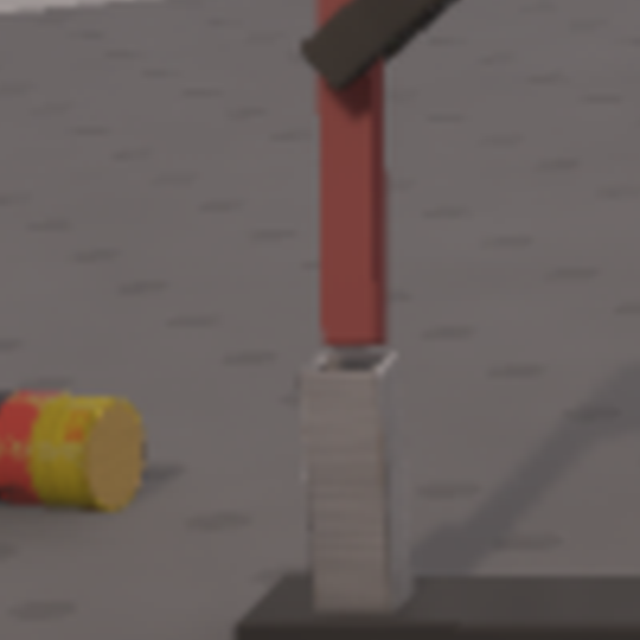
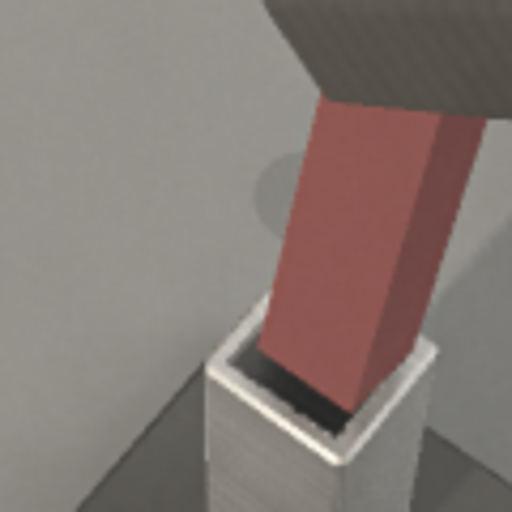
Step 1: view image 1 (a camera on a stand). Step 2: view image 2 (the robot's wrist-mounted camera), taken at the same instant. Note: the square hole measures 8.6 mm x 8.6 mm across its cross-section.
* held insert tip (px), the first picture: (355, 345)
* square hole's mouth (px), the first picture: (348, 362)
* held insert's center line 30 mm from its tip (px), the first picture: (351, 134)
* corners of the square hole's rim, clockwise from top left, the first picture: (310, 369), (326, 356), (385, 355), (370, 369)
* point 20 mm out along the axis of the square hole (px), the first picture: (339, 223)
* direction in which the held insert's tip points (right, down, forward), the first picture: [0.01, 1.00, -0.06]
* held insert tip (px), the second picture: (334, 352)
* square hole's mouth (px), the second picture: (319, 354)
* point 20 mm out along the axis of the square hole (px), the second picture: (330, 215)
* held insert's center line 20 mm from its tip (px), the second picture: (391, 150)
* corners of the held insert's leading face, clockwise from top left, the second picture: (256, 349), (319, 292), (412, 354), (350, 415)
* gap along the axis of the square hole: 3 mm
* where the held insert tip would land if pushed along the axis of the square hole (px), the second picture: (332, 368)
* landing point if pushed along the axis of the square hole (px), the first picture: (356, 363)
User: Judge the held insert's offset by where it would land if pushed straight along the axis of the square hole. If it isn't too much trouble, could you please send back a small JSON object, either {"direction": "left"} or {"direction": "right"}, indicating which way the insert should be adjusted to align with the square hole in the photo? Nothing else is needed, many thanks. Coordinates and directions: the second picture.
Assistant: {"direction": "left"}
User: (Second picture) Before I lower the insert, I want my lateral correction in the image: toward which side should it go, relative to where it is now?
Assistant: The left.
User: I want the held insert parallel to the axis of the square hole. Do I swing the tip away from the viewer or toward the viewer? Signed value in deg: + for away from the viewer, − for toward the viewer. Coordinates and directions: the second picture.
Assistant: 15
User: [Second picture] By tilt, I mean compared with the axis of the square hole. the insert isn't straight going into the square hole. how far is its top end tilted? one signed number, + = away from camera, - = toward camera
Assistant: +15°
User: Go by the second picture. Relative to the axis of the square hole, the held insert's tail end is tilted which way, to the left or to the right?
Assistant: right
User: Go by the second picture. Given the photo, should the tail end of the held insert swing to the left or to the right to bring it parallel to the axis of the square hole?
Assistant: left
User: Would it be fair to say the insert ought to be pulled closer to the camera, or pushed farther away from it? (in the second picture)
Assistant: pushed
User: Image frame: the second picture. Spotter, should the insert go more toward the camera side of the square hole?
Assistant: No
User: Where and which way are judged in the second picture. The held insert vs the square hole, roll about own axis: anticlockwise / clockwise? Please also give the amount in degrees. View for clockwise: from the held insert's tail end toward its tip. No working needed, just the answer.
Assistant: clockwise, 1 degree
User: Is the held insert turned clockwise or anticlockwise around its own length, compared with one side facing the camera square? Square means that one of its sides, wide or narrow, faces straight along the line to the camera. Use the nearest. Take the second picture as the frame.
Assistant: clockwise
